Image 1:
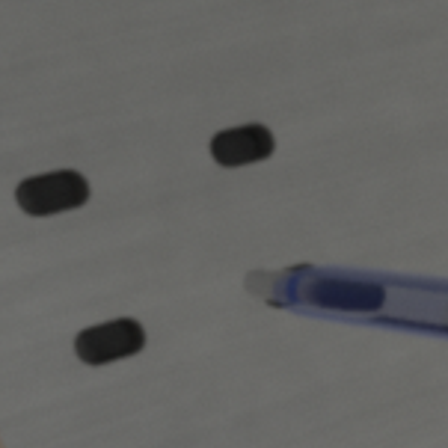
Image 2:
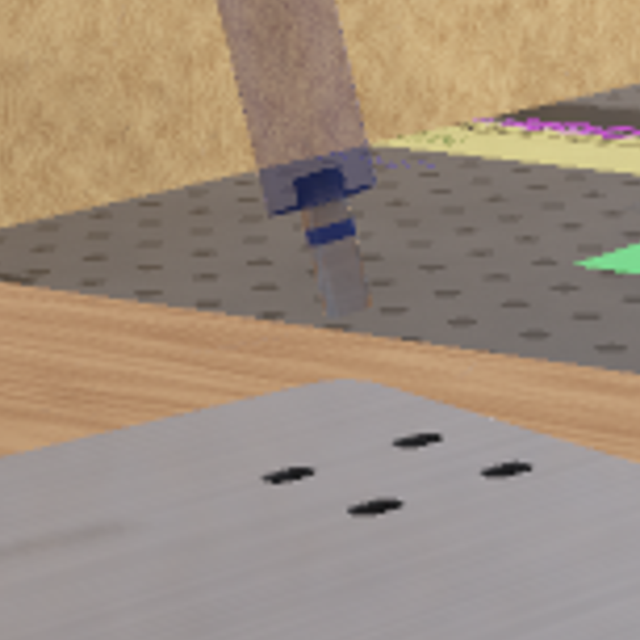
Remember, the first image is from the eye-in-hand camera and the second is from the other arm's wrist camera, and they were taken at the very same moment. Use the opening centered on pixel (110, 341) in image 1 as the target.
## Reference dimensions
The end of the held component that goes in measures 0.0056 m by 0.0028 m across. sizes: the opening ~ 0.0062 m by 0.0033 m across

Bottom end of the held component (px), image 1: (269, 283)
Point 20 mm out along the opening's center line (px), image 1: (163, 339)
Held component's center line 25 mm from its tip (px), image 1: (414, 303)
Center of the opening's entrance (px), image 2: (418, 440)
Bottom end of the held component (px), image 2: (349, 311)
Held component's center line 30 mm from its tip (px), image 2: (286, 45)
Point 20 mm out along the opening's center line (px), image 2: (415, 274)
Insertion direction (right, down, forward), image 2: [0.03, 0.95, 0.32]
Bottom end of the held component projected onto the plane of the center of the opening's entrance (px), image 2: (352, 464)
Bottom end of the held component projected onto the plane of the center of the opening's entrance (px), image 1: (215, 290)
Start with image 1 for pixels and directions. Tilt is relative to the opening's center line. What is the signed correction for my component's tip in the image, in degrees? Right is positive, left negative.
10.4°
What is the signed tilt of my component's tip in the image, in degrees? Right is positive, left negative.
-10.4°
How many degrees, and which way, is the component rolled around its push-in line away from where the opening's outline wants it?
18.4° clockwise.
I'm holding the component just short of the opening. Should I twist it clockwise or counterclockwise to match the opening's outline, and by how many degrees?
Counterclockwise, 18.4 degrees.
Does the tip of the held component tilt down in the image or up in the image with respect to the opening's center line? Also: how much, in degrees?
Up, 5.8 deg
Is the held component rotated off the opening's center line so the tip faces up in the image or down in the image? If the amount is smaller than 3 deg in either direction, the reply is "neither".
Up
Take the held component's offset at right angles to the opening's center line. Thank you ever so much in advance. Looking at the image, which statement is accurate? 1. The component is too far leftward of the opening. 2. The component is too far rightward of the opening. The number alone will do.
2
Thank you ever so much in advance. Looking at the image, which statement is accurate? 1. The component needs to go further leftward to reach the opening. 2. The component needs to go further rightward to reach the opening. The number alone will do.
1
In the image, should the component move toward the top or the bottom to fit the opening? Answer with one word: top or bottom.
bottom
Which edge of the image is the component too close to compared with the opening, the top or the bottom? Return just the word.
top
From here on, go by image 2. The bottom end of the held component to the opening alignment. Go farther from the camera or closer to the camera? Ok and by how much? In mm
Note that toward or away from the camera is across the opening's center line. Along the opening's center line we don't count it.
Farther, 8.7 mm
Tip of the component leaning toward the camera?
Yes
